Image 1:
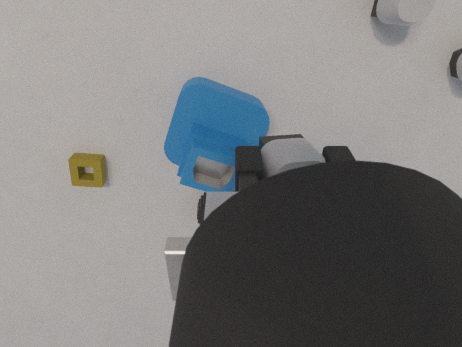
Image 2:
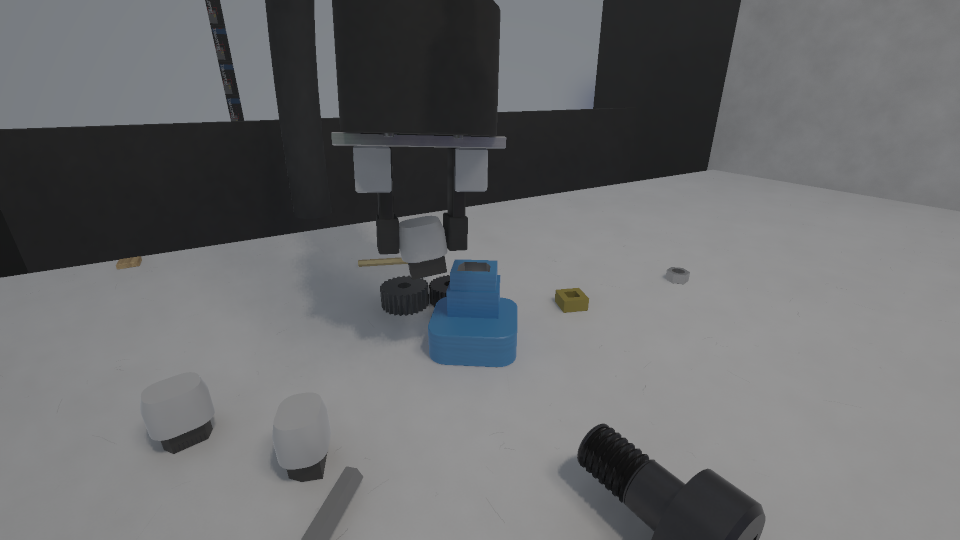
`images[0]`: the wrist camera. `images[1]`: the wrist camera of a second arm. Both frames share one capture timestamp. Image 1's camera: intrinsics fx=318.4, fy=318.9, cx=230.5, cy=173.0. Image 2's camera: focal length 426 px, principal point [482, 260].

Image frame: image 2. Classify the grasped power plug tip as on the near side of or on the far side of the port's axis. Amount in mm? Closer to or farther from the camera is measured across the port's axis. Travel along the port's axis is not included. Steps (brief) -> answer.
Image 2: tip at [427, 271], port at [474, 266]
Image 1: tip at [278, 148], port at [212, 173]
Let g be the gap along the axis, d the offset away from image 2's camera, and s the offset to the right in image 2
s ≈ -27.7 mm
In image 2 it looks -2.7 mm out along the axis: 0.92 g + 0.39 d + 0.02 s = -2.7
In image 1 it looks -11.5 mm out along the axis: 0.47 g + 0.87 d - 0.17 s = -11.5
Solving: g = 7.2 mm, d = -22.5 mm
Answer: 22.5 mm to the near side
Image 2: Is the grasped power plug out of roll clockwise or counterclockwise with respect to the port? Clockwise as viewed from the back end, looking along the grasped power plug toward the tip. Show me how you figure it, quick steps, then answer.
Across its tip, its midline runs from [410, 275] to [444, 268]
Matched to the port, that would run from [410, 273] to [444, 270]
So it's rolled about 21° counterclockwise
Answer: Counterclockwise
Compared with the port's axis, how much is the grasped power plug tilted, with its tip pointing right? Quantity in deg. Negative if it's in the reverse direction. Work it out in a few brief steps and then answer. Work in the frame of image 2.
Tip at [427, 271]
20 mm back along its center line: [421, 238]
If it were straight, that would be at [425, 238]
The difference has a component of 4.2 px left
At about 1.84 px/mm, that's 4.2 / 1.84 = 2.3 mm
Its back end leans asin(2.3 / 20) = 7° that way, so its tip points right
Answer: 7
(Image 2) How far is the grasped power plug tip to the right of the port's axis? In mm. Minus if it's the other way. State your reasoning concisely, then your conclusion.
Tip at [427, 271], port at [474, 266]
Gap along the axis ≈ 7.4 mm
Pushed straight in, it lands at [428, 283]
Its miss has a component of 46.4 px left
Scale that way ≈ 1.68 px/mm
Offset = 46.4 / 1.68 = 27.6 mm
Answer: -27.6
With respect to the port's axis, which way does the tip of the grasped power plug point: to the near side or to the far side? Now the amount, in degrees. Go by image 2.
1 degree to the near side
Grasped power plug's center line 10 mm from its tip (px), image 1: [285, 158]
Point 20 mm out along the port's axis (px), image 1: [212, 194]
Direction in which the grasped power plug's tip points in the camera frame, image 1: [-0.16, -0.49, 0.86]
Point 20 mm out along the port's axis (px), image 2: [474, 236]
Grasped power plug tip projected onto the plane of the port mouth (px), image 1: [276, 142]
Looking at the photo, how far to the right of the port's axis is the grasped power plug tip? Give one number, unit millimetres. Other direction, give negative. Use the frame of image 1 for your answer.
34.5
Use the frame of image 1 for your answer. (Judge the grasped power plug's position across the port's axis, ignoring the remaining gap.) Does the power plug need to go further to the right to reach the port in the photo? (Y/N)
N
